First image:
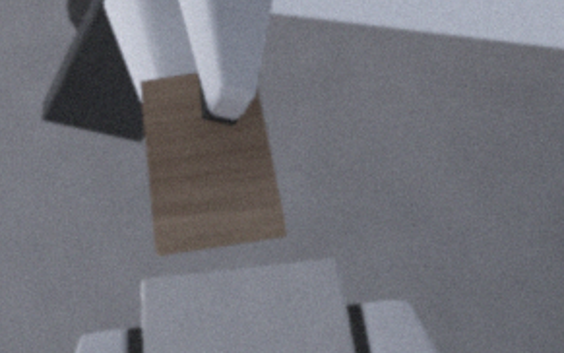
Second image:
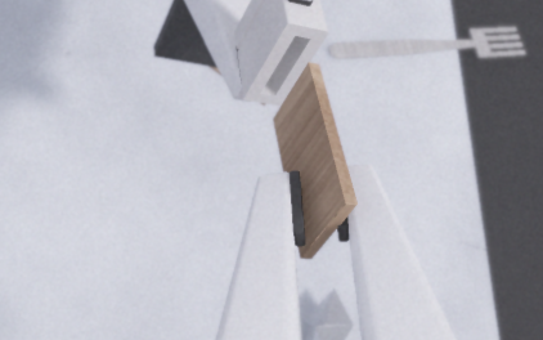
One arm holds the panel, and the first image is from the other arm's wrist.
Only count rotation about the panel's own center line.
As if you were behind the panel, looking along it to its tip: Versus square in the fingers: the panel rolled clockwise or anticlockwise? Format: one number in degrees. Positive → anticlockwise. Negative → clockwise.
-30
